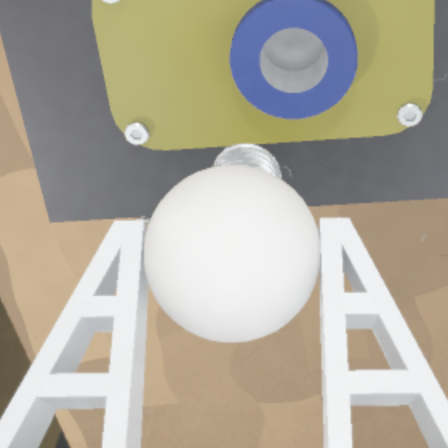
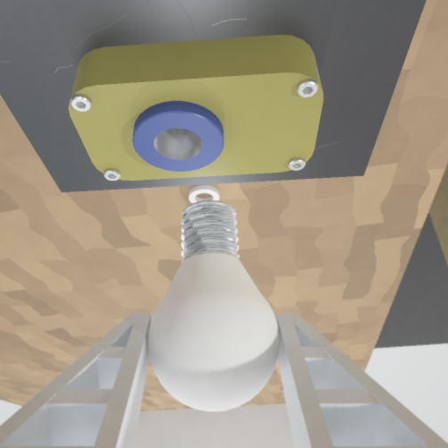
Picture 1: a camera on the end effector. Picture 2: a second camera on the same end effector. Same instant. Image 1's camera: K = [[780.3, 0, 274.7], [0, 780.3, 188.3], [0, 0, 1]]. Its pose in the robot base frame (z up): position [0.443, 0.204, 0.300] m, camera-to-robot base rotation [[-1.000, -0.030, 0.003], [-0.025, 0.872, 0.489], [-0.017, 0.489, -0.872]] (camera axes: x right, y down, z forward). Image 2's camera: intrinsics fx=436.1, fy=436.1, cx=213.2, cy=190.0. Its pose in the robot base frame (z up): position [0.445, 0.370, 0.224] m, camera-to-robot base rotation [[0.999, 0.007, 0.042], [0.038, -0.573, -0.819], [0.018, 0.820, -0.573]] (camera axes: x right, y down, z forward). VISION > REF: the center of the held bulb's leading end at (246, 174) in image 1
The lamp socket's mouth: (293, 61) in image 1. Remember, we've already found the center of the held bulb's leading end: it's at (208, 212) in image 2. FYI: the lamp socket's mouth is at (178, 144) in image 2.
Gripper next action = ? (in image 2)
Tilt the held bulb's rear end 4° towards the camera, pivoting on its leading end. Shift the held bulb 8.7 mm left and 11.9 mm away from the camera. Then slide it straight in.
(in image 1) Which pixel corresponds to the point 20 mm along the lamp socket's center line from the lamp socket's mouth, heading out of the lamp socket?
(294, 95)
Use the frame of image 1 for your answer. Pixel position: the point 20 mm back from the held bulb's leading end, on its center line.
(238, 221)
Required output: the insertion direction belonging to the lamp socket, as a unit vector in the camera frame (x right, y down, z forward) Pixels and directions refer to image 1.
[0.02, -0.49, 0.87]
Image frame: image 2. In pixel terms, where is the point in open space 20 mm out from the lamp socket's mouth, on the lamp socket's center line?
(176, 197)
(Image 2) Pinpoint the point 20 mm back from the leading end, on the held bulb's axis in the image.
(211, 289)
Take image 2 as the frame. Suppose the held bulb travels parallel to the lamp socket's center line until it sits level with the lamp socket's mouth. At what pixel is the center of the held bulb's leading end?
(207, 118)
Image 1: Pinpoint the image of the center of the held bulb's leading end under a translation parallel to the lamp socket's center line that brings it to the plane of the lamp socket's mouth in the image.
(253, 108)
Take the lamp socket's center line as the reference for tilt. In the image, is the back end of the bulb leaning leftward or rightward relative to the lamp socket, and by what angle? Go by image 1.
Leftward, 2°
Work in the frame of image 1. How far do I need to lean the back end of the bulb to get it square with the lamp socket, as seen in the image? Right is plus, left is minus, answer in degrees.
2°
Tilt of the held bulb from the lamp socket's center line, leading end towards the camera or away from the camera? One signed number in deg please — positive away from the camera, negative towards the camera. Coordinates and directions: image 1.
4
